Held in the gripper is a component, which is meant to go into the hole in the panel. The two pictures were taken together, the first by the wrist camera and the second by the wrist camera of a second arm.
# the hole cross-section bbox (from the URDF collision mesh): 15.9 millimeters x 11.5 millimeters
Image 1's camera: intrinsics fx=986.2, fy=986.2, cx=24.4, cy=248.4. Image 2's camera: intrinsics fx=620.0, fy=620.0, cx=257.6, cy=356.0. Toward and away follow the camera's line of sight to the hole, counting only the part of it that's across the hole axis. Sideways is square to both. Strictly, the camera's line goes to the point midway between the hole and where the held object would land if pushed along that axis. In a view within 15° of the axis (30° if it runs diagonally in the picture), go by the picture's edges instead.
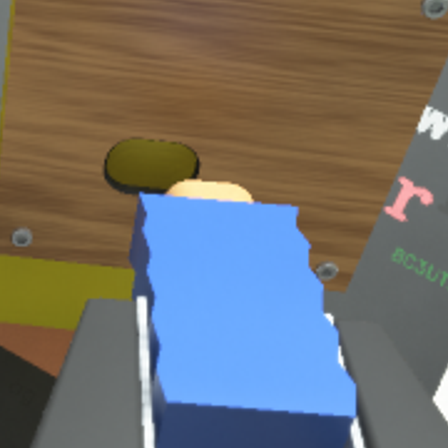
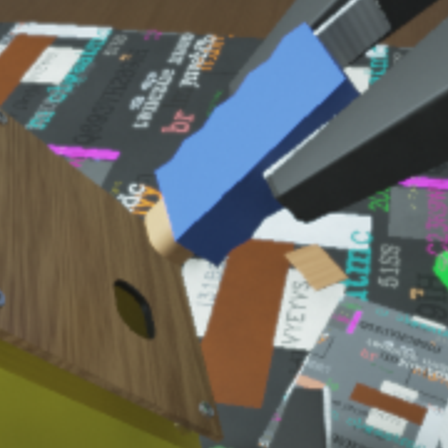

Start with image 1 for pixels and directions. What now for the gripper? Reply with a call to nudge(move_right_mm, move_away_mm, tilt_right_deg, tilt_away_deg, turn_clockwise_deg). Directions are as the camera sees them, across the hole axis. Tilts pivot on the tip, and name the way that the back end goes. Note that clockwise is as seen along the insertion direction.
nudge(-8.5, 2.2, -2, 5, 2)

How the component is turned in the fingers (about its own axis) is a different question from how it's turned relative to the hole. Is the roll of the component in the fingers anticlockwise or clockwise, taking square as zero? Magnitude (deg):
0 degrees

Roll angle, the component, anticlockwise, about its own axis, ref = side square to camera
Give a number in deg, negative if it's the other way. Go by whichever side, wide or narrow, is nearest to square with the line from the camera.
-19

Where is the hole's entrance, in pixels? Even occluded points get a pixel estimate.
(151, 168)

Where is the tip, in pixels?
(205, 207)

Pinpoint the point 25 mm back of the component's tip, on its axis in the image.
(224, 305)

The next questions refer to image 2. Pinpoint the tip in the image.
(164, 240)

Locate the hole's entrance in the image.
(134, 309)

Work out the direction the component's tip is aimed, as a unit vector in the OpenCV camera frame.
[-0.72, 0.56, 0.40]

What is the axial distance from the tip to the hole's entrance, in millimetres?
15

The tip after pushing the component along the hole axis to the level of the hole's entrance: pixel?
(117, 277)

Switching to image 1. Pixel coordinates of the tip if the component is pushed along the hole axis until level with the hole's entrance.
(199, 153)
